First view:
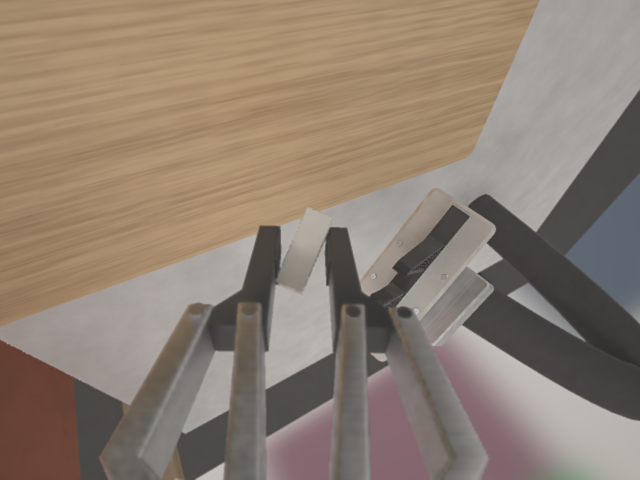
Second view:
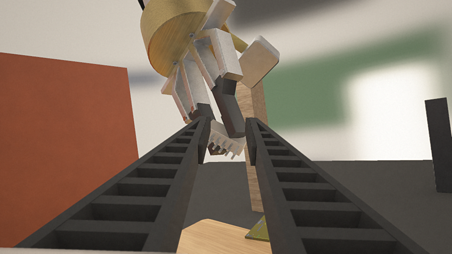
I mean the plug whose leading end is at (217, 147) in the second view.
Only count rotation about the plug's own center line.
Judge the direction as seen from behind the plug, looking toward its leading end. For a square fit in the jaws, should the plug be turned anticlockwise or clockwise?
anticlockwise
